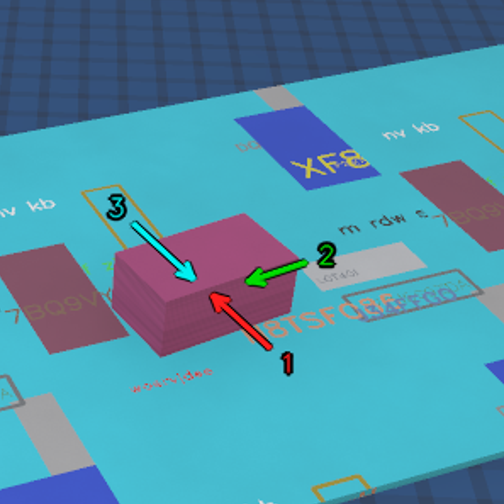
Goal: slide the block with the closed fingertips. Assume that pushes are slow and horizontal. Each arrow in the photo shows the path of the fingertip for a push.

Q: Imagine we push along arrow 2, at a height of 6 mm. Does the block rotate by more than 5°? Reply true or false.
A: false
